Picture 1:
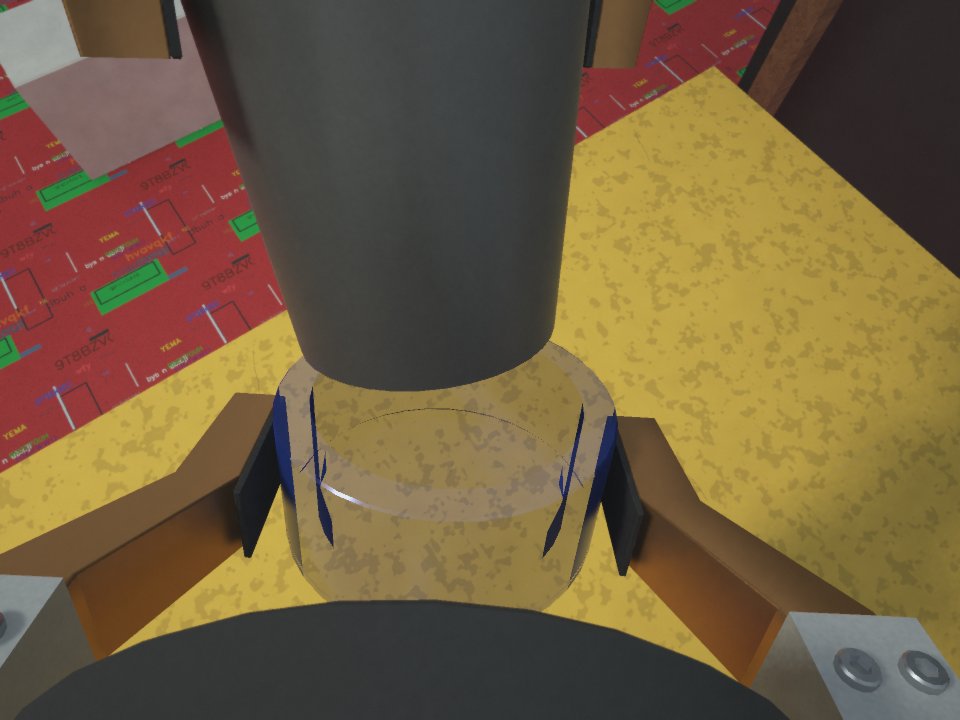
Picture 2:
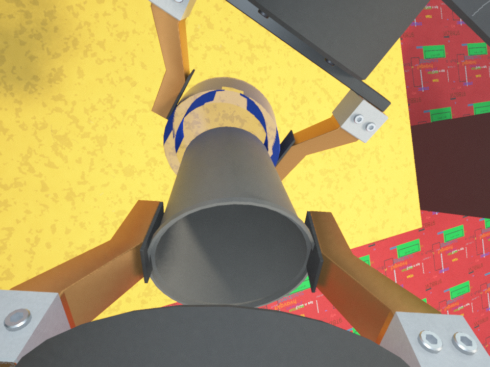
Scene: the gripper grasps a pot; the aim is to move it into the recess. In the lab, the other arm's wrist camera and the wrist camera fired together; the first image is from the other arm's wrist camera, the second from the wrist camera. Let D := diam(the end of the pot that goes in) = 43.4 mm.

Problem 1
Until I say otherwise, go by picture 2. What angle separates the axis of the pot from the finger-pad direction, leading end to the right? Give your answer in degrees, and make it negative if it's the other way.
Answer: -6
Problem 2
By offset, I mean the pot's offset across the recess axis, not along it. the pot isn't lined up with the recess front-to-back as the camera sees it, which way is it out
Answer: back, away from the camera
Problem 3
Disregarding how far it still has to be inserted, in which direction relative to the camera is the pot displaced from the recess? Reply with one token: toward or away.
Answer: away
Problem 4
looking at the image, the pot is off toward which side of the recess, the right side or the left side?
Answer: the right side
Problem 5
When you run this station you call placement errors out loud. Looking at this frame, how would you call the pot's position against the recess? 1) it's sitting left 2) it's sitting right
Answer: 2
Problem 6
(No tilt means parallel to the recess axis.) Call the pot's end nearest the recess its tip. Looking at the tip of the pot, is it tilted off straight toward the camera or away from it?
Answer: Toward
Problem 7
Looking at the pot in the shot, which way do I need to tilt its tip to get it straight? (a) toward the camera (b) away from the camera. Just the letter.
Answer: b
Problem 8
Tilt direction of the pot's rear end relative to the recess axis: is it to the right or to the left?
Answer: right
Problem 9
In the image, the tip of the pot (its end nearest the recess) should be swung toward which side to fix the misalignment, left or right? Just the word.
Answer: right
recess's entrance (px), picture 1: [449, 393]
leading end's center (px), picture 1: [428, 323]
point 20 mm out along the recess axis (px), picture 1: [455, 296]
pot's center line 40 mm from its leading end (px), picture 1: [400, 69]
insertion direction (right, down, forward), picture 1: [-0.08, 0.85, 0.53]
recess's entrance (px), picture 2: [221, 148]
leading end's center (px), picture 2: [226, 165]
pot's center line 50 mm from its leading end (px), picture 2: [231, 240]
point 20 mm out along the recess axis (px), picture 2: [218, 166]
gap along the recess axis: 14.0 mm
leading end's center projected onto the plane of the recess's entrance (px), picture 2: [228, 153]
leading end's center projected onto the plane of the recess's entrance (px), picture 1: [425, 390]
